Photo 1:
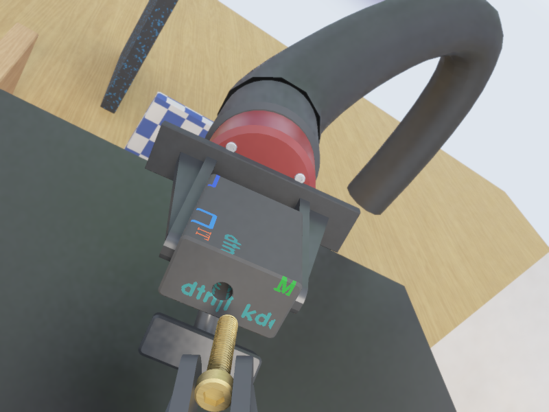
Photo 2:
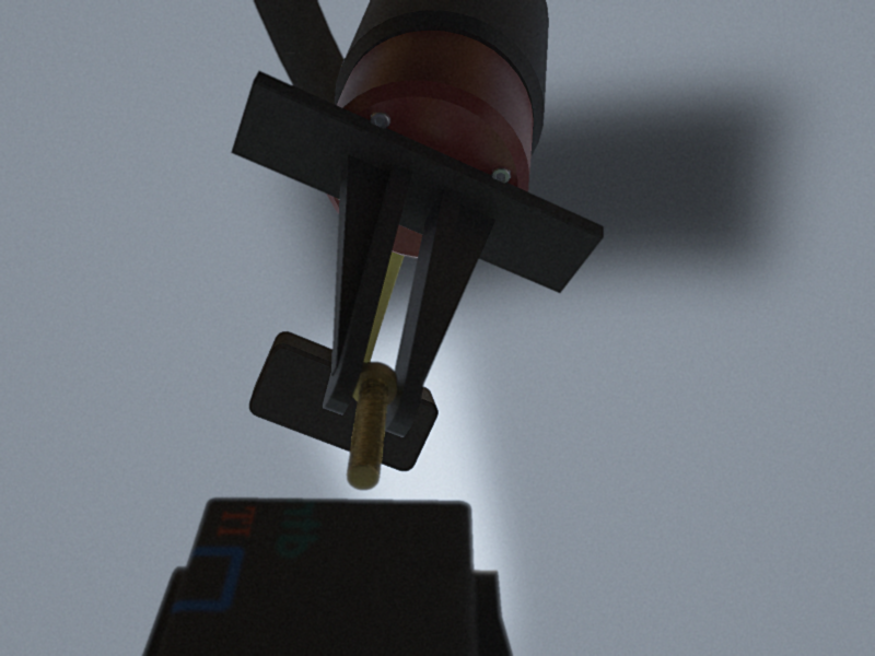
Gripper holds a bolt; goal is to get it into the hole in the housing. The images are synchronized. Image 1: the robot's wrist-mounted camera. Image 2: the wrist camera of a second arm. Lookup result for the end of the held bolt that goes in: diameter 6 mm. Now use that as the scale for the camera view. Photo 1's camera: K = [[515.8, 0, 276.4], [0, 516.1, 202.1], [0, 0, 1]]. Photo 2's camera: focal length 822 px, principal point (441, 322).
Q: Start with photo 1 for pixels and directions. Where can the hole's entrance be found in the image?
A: (221, 292)
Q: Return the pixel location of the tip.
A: (227, 323)
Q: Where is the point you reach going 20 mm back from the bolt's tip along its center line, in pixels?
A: (219, 366)
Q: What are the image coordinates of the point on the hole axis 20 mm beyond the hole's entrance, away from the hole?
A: (211, 332)
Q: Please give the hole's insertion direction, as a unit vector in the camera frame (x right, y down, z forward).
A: [0.05, -0.39, 0.92]
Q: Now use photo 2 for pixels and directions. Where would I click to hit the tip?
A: (362, 478)
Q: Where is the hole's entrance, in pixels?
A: (331, 539)
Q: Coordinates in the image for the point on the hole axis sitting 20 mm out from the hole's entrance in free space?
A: (343, 452)
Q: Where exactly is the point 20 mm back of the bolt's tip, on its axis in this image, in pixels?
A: (371, 411)
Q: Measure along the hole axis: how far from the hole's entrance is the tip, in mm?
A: 13.9 mm
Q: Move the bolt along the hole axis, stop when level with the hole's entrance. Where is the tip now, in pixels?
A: (355, 541)
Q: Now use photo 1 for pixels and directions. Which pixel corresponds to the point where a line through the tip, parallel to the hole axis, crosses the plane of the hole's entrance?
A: (233, 295)
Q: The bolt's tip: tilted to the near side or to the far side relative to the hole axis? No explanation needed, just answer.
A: Far side
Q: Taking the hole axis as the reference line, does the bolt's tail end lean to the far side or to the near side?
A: Near side
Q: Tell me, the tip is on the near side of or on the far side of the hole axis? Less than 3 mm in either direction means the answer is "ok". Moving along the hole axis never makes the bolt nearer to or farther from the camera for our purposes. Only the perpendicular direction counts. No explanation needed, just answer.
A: ok
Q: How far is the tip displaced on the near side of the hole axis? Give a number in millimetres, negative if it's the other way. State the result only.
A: -0.4
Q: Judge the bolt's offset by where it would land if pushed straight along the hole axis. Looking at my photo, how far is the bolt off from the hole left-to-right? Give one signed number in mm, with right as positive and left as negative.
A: +3.9 mm
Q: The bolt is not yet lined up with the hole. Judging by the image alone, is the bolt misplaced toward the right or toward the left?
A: Toward the right
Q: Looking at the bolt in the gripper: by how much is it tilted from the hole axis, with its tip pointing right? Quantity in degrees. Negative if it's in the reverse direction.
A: -1
